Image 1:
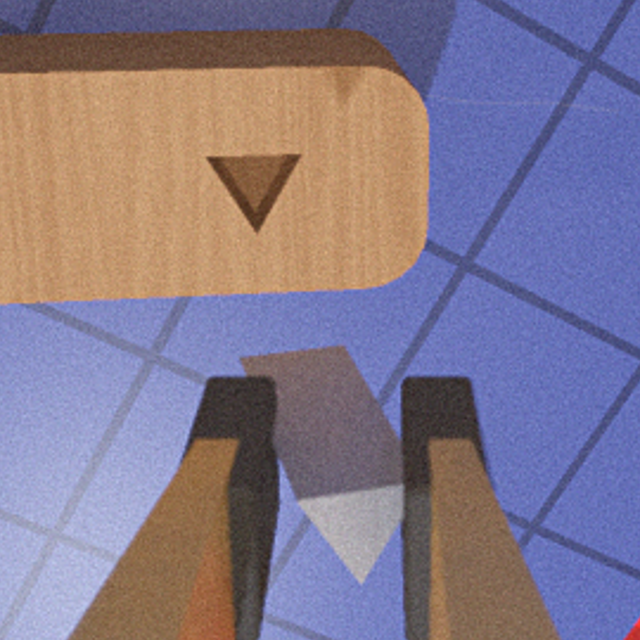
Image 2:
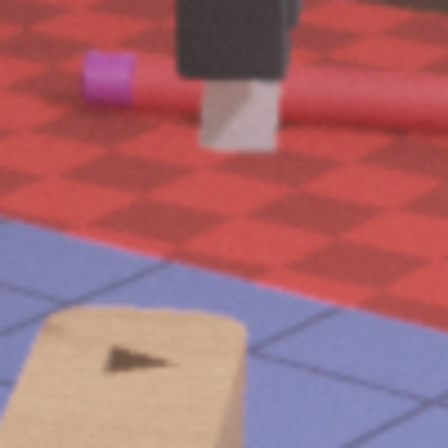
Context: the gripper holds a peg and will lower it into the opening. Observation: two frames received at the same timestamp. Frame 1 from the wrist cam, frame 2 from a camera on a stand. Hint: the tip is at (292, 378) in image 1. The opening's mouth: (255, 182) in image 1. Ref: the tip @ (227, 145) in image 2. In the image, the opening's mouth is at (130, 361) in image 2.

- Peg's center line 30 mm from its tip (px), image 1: (354, 509)
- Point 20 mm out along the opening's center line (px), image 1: (258, 225)
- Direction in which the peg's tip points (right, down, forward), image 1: [-0.28, -0.40, 0.87]
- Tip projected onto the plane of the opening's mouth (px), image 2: (222, 359)
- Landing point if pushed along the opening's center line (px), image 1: (280, 275)
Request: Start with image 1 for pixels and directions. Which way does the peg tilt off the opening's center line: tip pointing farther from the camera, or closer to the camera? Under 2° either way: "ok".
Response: Closer
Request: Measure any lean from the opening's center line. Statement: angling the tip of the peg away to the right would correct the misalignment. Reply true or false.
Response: true
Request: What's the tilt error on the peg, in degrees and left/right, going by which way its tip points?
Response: 9° left
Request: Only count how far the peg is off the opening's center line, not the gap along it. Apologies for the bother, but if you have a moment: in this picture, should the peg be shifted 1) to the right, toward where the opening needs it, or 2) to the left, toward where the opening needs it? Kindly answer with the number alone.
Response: 2
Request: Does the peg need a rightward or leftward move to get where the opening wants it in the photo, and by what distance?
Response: Leftward, 2.4 mm
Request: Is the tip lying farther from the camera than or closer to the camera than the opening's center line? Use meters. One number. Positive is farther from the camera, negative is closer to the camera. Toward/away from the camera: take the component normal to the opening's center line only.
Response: 0.0151
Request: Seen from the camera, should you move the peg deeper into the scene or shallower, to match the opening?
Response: Shallower
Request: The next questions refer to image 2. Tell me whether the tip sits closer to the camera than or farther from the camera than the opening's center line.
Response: Farther
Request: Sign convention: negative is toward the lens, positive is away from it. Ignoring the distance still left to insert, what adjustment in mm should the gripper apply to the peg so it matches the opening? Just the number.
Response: -1.7
